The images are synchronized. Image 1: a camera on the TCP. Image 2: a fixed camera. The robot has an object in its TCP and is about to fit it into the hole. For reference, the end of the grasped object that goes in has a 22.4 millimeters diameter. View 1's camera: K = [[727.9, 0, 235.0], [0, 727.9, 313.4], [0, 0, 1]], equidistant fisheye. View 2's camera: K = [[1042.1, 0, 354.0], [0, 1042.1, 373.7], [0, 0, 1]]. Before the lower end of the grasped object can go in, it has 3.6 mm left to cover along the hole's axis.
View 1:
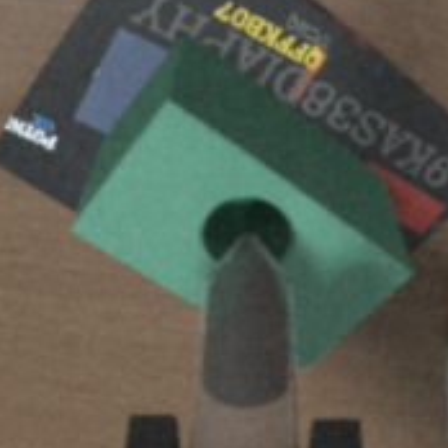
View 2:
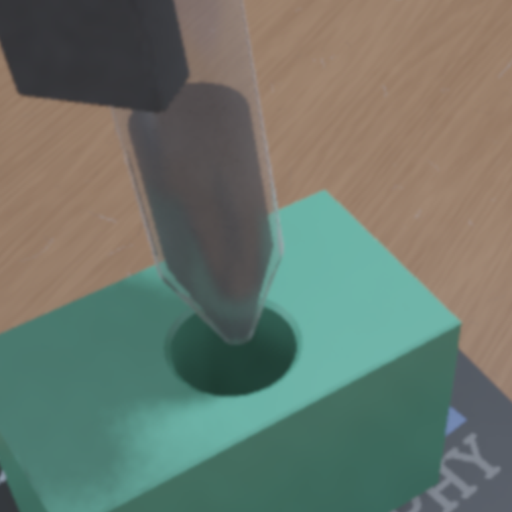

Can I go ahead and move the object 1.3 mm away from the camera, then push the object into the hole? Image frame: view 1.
No. Tilt the object's rear end 6° towards the camera, pivoting on its leading end. Then make that move, and push it straight in.
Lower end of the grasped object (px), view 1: (248, 241)
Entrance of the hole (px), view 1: (247, 238)
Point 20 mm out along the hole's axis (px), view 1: (247, 282)
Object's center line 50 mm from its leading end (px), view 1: (245, 388)
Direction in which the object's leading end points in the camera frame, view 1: [0.02, -0.71, 0.71]
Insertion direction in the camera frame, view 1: [0.01, -0.63, 0.77]
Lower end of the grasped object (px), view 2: (238, 333)
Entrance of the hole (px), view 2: (233, 343)
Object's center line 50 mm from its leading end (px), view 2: (186, 107)
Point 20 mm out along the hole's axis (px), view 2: (225, 269)
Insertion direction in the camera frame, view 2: [-0.02, 0.64, 0.77]
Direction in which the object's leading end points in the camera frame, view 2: [0.07, 0.67, 0.74]
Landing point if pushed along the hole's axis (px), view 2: (239, 346)
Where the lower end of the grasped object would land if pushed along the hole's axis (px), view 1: (248, 234)
